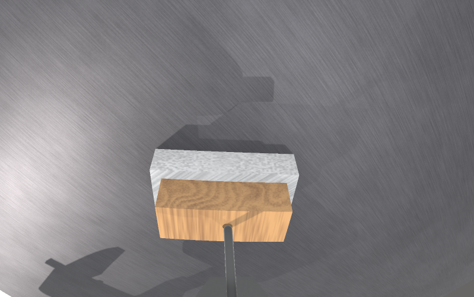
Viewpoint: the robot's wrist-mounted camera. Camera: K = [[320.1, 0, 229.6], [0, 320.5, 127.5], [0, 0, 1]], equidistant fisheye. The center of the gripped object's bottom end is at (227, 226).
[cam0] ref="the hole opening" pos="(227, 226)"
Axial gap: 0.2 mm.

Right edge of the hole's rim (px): (232, 226)
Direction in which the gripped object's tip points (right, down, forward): [-0.05, -0.52, 0.85]
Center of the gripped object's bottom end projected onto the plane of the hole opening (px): (227, 226)
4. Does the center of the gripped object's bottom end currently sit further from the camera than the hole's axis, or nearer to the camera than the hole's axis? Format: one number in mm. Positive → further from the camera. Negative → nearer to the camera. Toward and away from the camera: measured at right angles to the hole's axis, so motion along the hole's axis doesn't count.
-0.2
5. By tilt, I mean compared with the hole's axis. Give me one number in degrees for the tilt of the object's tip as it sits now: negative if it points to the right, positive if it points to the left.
+2.2°
